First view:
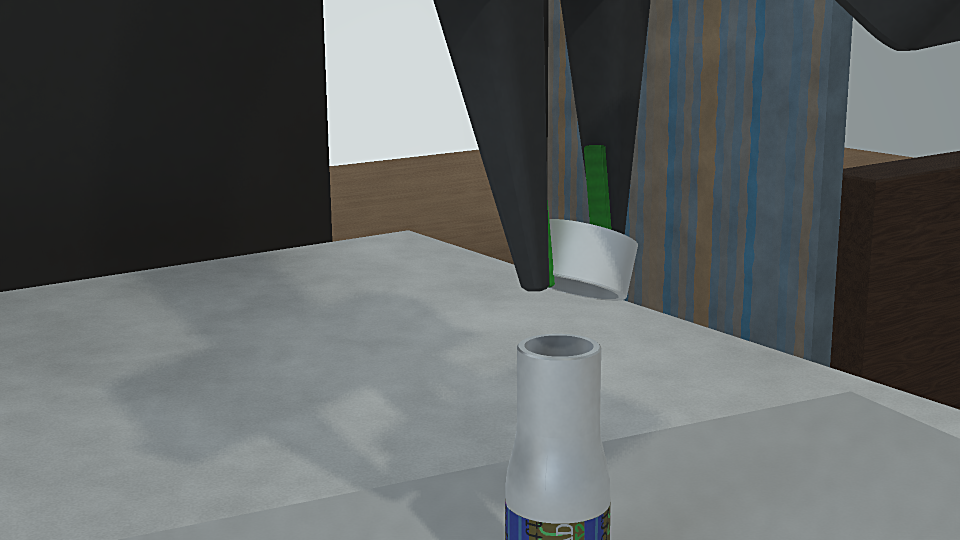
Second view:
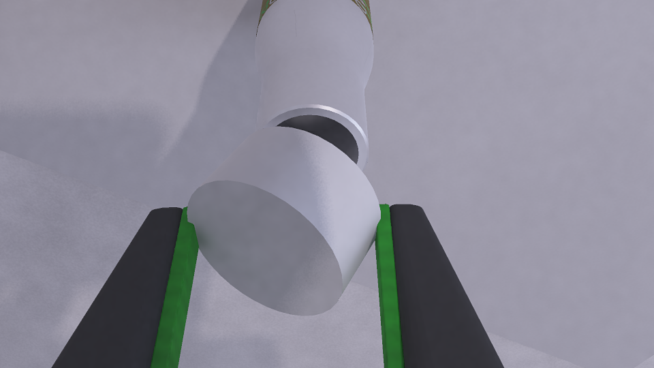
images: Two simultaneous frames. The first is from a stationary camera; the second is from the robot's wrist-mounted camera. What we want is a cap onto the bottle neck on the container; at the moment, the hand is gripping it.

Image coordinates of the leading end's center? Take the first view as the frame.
[574, 287]
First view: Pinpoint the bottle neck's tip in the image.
[559, 345]
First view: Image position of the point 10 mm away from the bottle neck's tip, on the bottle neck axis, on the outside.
[559, 301]
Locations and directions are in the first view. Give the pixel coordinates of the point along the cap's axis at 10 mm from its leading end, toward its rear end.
[584, 242]
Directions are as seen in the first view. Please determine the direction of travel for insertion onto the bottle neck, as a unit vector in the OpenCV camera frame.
[0.01, 0.97, 0.25]
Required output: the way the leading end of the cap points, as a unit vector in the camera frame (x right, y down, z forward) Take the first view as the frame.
[-0.23, 0.96, -0.15]
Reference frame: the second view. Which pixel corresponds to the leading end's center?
[306, 194]
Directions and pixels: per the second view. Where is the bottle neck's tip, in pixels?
[310, 154]
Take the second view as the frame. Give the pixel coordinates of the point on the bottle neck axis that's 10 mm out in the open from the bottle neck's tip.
[309, 196]
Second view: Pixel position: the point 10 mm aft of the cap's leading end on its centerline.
[269, 242]
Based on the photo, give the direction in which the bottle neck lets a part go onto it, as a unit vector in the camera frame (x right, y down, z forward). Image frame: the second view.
[0.00, -0.65, 0.76]
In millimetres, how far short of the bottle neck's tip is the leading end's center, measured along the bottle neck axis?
14 mm
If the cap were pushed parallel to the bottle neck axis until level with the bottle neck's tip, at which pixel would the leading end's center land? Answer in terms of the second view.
[309, 135]
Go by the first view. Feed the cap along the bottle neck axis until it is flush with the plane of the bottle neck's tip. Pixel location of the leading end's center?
[574, 348]
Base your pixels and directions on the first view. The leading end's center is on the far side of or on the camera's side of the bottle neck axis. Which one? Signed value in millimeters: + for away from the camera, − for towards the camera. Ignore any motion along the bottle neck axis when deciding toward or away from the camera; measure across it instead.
-2
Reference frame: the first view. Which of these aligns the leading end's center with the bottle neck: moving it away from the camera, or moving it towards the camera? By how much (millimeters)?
Away, 2 mm
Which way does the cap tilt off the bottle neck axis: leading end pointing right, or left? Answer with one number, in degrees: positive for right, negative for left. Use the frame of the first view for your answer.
-12
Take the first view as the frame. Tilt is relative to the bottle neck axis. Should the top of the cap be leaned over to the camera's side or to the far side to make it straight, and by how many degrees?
To the camera's side, 24 degrees.
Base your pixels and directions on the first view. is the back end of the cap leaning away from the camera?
yes
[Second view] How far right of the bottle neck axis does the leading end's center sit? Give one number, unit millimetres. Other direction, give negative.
0
